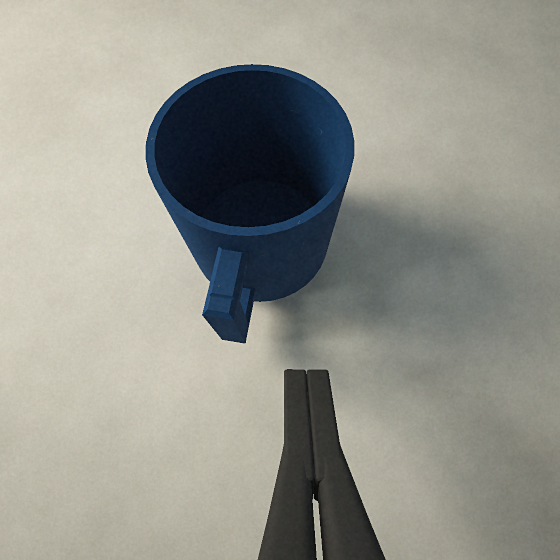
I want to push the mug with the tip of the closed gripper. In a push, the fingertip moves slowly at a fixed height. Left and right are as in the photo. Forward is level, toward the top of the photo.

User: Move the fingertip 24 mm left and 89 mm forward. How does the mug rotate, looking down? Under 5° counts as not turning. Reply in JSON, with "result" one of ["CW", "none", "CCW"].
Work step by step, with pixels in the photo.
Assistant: The push goes from (305, 379) to (249, 181).
In the photo, it goes mostly up.
The center of mass is at (255, 216). Projected to the push's height, it's at (252, 191).
The push's line passes through the center of mass.
Pushing up, through the center of mass, slides it with almost no turn.
Answer: {"result": "none"}

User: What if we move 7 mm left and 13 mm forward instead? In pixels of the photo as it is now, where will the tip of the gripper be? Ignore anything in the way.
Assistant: (288, 346)

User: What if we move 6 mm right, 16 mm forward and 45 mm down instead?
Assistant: (310, 354)

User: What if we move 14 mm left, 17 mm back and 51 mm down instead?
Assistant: (271, 421)

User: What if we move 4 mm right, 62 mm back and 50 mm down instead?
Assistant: (310, 528)

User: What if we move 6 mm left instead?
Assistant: (289, 379)

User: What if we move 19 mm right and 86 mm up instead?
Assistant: (461, 335)

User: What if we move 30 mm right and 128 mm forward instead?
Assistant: (360, 113)

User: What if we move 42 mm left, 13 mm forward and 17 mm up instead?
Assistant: (187, 337)
